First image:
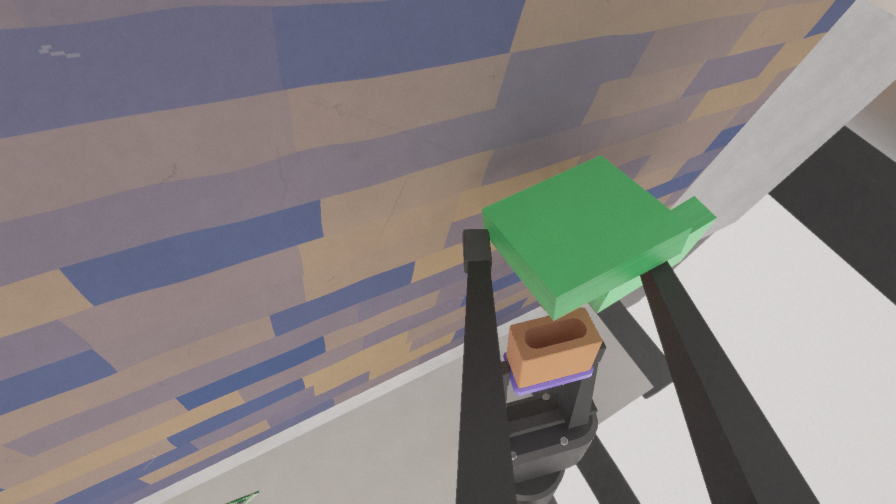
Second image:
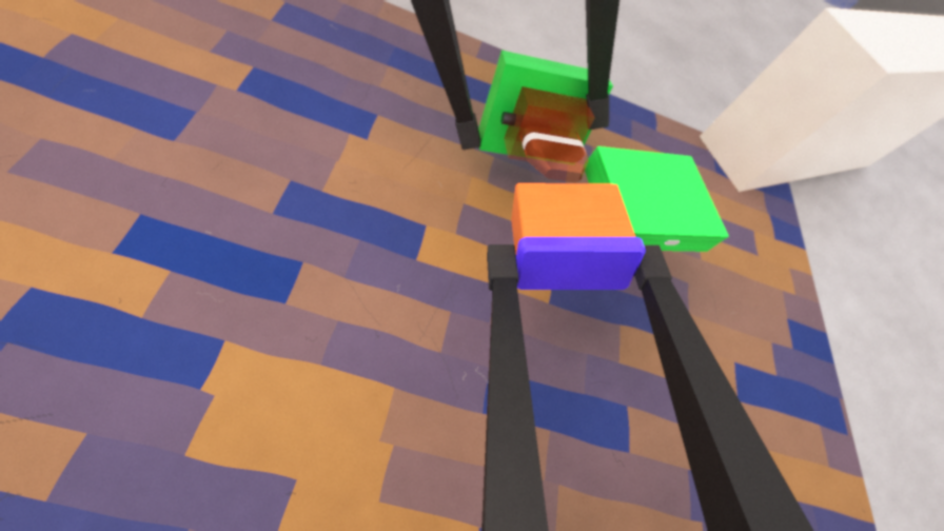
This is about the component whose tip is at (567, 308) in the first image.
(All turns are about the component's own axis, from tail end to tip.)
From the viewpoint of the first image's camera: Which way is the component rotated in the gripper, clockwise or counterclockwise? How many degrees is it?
counterclockwise, 26°
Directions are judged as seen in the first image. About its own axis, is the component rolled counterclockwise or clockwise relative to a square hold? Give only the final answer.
counterclockwise
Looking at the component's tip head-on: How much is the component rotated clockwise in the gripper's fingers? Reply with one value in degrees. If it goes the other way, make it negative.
26
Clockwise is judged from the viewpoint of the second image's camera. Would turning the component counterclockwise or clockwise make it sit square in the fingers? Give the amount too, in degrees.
counterclockwise, 26°
